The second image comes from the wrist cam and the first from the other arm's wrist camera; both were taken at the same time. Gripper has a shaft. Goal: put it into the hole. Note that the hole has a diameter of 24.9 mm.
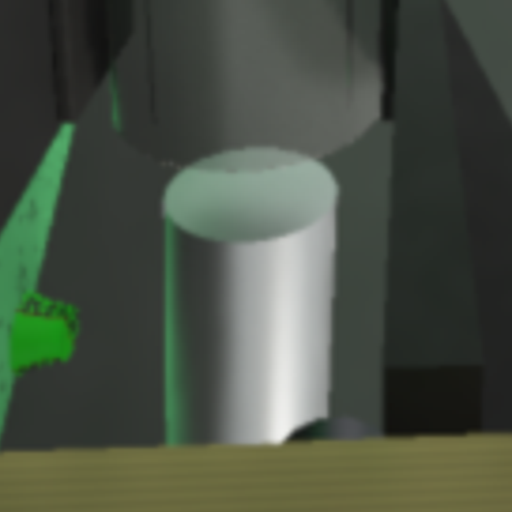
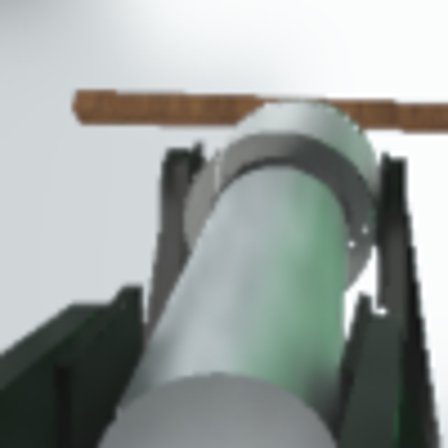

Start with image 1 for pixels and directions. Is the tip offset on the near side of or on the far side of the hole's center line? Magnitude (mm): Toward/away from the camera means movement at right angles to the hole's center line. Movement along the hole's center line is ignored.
2 mm to the far side
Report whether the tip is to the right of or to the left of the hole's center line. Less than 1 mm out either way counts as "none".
none
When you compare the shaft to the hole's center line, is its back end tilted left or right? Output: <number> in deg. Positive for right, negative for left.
-2
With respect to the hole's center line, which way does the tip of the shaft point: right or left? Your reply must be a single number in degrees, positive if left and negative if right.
-2
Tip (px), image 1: (252, 192)
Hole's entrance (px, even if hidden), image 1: (253, 102)
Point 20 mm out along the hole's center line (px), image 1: (257, 237)
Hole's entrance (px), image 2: (281, 225)
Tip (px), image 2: (278, 233)
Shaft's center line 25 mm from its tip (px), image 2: (269, 272)
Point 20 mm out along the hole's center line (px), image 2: (270, 253)
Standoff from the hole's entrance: 14 mm
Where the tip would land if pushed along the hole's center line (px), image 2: (286, 214)
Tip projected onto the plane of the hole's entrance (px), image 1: (249, 95)
